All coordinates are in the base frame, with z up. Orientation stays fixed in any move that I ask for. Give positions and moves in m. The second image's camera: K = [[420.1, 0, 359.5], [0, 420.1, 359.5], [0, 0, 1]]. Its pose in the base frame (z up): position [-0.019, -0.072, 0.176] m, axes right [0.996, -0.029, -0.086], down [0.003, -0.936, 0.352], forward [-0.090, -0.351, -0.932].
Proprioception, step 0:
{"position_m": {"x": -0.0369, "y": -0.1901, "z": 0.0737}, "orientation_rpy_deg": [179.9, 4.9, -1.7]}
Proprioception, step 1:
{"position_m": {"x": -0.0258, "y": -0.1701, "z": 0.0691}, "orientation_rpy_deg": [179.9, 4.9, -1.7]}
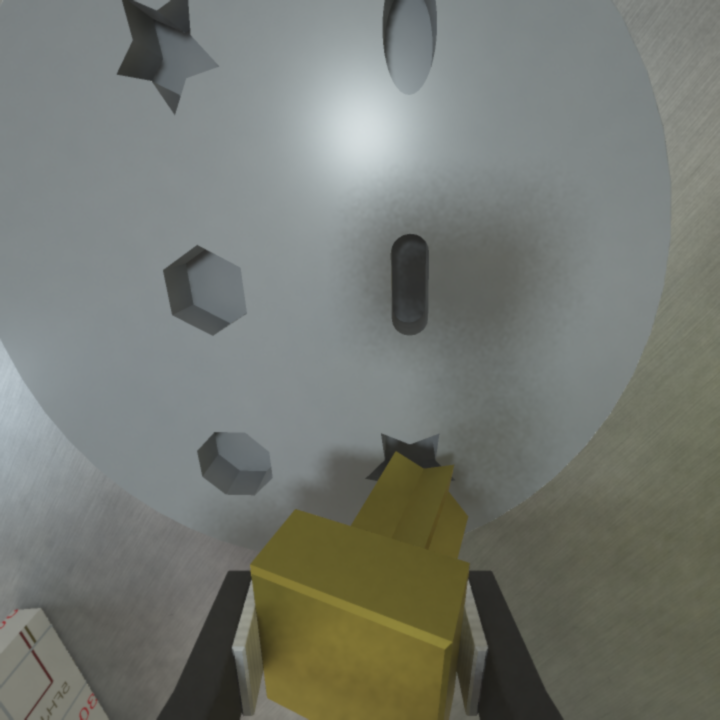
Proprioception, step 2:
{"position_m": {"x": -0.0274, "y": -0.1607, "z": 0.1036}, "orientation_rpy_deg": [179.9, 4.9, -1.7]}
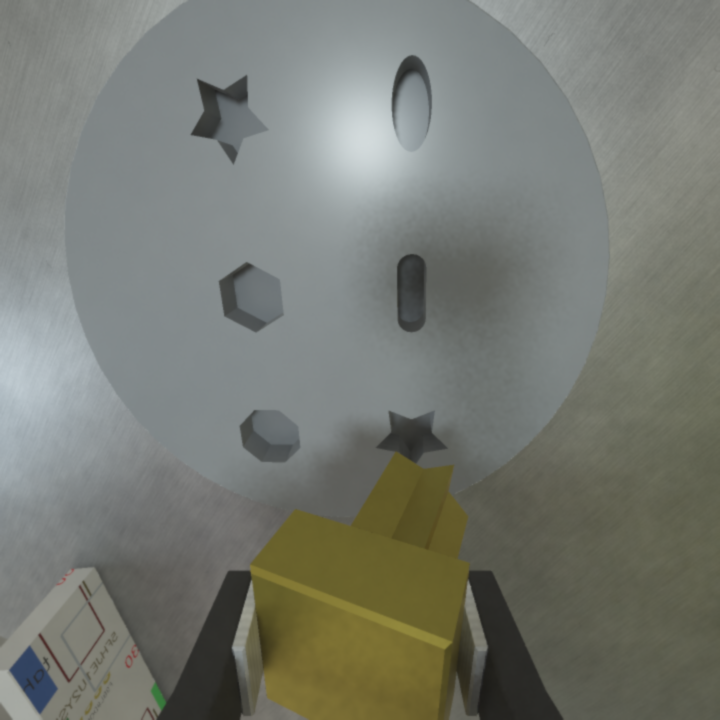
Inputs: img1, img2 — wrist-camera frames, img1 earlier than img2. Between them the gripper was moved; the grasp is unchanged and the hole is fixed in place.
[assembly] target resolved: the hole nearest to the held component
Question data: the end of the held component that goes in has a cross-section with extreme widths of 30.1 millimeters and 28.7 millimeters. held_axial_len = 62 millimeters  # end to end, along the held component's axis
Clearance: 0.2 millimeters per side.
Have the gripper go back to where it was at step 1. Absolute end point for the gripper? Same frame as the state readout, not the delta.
{"x": -0.0258, "y": -0.1701, "z": 0.0691}
